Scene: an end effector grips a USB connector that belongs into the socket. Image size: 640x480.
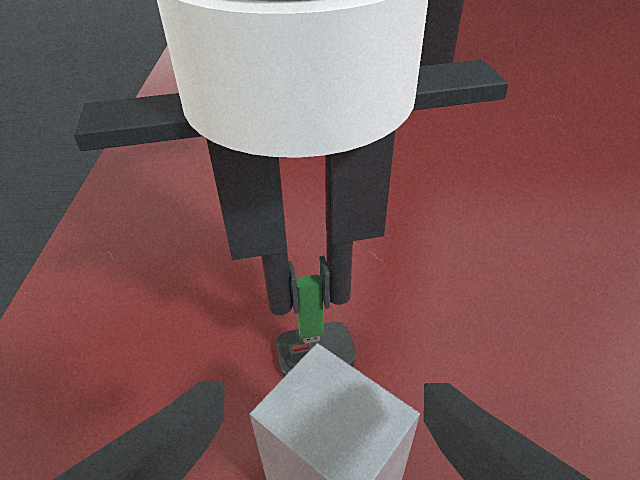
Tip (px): x=311, y=340
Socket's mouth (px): x=301, y=347
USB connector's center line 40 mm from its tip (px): x=309, y=288
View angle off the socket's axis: 33 deg
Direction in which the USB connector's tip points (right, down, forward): [0.02, 0.72, 0.70]
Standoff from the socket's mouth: 4.5 mm
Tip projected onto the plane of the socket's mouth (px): x=312, y=345
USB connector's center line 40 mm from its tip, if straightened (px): x=309, y=288
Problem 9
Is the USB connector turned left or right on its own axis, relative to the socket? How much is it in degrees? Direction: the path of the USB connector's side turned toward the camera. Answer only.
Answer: Left, 2 deg
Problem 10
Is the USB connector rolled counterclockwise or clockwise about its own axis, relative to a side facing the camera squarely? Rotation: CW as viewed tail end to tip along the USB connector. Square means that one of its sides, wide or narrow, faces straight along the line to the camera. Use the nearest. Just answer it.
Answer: Counterclockwise
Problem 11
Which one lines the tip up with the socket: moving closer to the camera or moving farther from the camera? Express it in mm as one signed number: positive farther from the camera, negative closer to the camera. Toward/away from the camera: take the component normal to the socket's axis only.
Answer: -0.5
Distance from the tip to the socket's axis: 5.5 mm
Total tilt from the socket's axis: 0 deg
